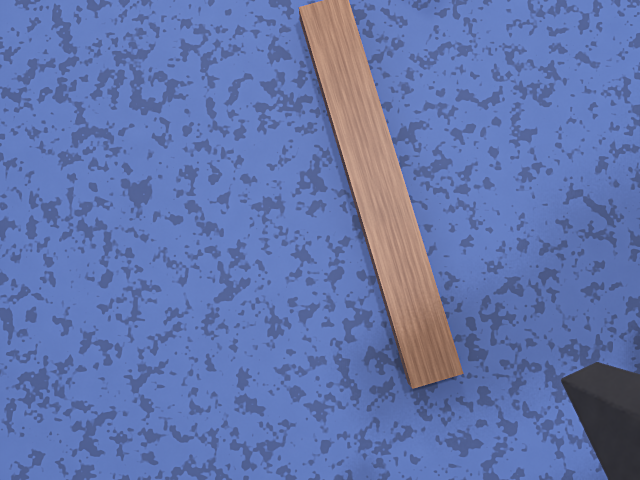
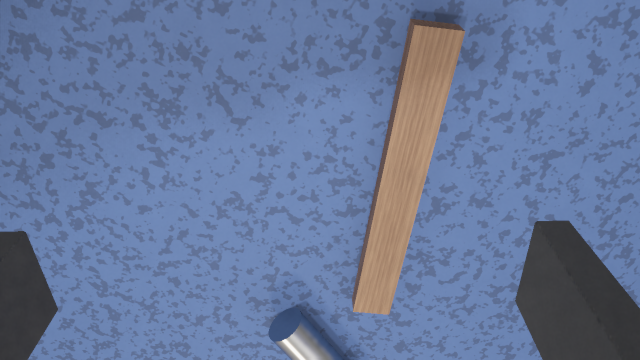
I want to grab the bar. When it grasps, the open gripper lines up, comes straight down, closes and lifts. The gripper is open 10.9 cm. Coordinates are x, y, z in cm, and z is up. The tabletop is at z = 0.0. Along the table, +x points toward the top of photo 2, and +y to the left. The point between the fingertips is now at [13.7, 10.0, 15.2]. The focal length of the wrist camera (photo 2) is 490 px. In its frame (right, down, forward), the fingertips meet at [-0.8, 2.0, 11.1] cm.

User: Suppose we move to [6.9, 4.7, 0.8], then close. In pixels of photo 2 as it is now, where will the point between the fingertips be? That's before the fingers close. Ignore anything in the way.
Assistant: [399, 184]

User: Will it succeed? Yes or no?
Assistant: Yes
